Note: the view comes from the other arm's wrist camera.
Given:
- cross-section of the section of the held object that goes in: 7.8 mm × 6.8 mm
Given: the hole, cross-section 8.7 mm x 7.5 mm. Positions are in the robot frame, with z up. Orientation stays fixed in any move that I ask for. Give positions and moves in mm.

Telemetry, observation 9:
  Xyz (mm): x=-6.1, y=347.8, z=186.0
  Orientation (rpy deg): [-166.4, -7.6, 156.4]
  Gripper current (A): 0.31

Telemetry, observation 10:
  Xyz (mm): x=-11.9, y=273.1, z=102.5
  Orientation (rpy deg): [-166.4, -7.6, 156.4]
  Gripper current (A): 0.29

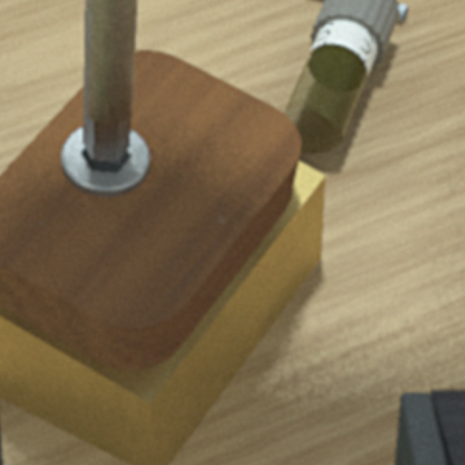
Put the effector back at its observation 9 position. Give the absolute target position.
x=-6.1, y=347.8, z=186.0
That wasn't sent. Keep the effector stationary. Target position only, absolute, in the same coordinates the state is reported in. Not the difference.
x=-11.9, y=273.1, z=102.5
